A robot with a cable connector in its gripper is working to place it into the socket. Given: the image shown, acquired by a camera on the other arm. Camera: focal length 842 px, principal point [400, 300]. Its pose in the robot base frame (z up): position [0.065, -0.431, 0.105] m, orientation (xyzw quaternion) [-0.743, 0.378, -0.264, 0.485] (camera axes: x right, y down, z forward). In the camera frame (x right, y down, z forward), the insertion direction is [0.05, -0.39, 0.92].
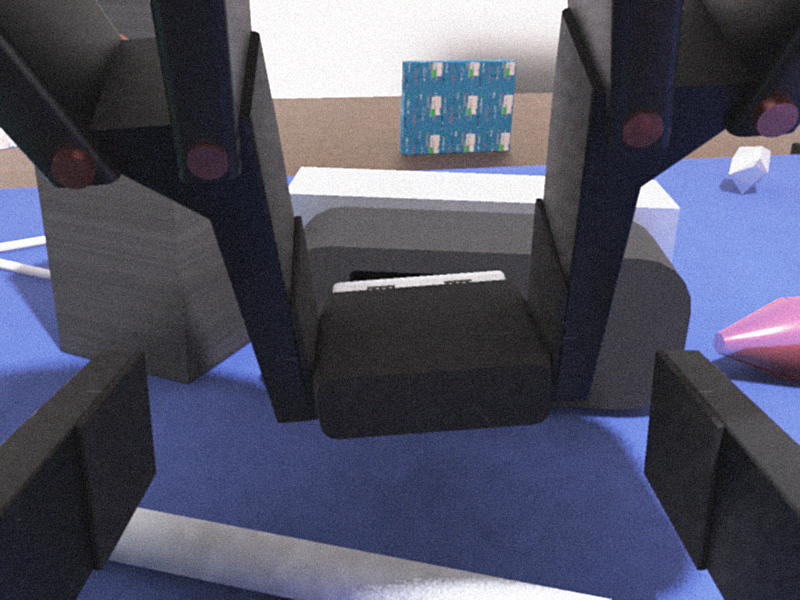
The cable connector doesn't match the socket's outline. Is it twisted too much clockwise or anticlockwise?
anticlockwise
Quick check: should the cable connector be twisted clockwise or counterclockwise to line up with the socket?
clockwise
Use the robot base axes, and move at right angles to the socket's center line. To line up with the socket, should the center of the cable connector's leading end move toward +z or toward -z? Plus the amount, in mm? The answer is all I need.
5.1 mm -z
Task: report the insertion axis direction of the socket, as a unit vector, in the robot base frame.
[0.85, 0.53, 0.00]
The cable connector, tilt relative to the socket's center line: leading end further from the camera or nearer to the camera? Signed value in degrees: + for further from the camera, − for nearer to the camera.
1
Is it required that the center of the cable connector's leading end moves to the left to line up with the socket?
no
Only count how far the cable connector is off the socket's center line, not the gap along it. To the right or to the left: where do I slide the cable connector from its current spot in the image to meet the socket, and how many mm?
To the right, 1.5 mm
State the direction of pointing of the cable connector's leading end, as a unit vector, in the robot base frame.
[0.80, 0.60, -0.01]
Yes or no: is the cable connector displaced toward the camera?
Yes
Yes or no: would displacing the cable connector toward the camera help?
No
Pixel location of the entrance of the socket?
[427, 290]
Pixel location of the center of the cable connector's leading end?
[419, 294]
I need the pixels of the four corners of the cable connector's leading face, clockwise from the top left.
[332, 282], [503, 270], [504, 305], [336, 317]
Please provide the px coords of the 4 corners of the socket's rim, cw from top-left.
[349, 270], [506, 276], [504, 309], [349, 303]
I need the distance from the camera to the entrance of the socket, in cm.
17.7 cm
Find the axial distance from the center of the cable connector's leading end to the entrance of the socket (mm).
14.6
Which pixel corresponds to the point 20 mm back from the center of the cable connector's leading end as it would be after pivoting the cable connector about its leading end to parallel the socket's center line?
[416, 339]
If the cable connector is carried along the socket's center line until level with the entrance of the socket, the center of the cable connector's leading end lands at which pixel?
[421, 267]
